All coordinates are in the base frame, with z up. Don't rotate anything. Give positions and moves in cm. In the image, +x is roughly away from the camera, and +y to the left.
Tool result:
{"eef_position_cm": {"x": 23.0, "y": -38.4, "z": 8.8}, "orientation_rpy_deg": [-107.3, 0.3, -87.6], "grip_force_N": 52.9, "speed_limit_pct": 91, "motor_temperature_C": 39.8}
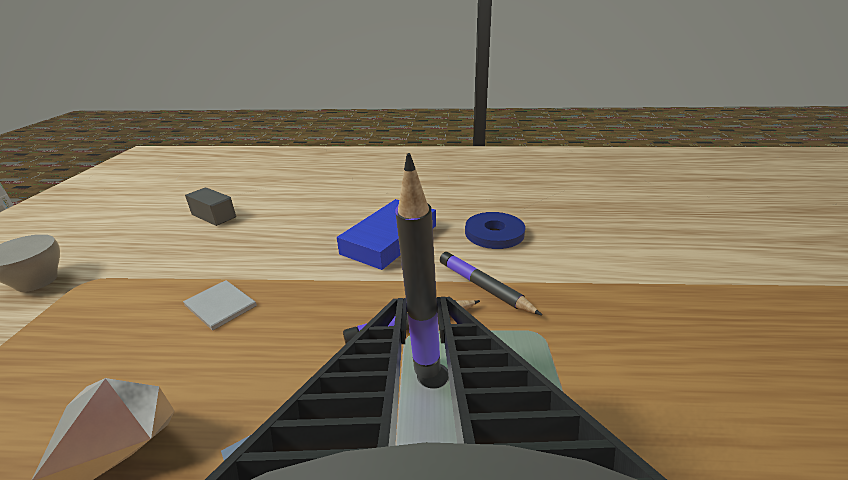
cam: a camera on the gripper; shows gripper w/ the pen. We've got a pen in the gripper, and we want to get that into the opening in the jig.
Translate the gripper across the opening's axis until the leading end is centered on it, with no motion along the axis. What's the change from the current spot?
{"x": -0.3, "y": -0.2, "z": 0.0}
